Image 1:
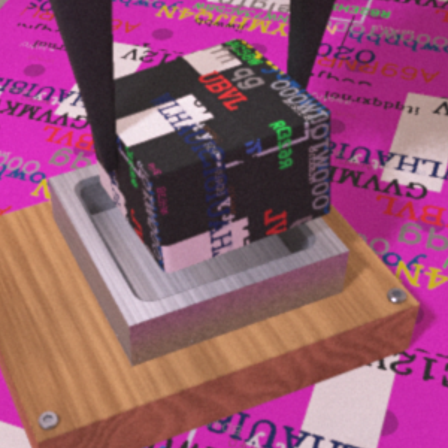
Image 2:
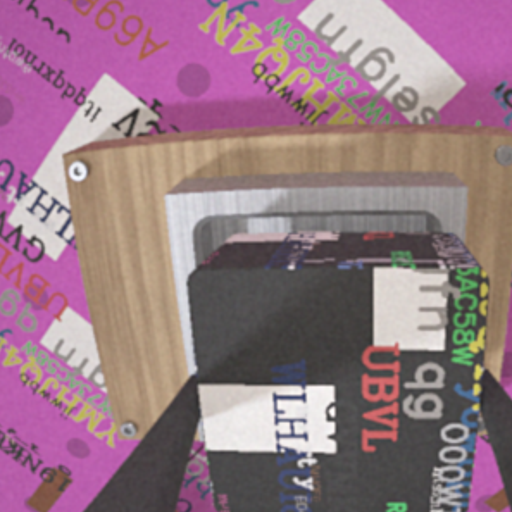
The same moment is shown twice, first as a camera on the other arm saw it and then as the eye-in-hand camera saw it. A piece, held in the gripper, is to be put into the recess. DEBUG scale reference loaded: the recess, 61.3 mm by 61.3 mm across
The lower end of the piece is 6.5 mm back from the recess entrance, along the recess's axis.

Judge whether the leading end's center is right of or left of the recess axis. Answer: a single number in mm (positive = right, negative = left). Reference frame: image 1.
7
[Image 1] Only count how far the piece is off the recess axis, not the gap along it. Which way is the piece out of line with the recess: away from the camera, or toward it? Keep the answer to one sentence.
It is out of line away from the camera.
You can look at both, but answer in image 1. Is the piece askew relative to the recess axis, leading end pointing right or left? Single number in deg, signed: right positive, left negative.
5
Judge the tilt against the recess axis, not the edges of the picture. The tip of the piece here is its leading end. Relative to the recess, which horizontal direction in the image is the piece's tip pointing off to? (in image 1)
Right
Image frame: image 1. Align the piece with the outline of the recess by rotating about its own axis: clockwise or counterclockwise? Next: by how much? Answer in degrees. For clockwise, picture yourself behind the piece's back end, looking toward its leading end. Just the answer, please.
0 degrees
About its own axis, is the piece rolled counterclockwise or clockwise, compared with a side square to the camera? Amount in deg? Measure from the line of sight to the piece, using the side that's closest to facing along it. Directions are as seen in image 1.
22 degrees counterclockwise
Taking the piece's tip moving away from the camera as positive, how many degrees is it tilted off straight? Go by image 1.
-5°
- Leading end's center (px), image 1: [209, 195]
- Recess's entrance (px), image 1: [189, 212]
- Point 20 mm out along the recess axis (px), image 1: [189, 167]
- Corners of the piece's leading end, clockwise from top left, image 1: [98, 180], [247, 128], [334, 212], [165, 276]
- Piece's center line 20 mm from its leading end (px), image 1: [204, 146]
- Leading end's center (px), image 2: [344, 342]
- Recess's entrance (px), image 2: [319, 326]
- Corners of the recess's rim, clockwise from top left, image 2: [197, 222], [435, 217], [424, 416], [221, 420]
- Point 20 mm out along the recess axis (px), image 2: [317, 362]
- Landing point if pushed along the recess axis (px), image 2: [344, 331]
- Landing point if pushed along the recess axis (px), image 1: [209, 209]
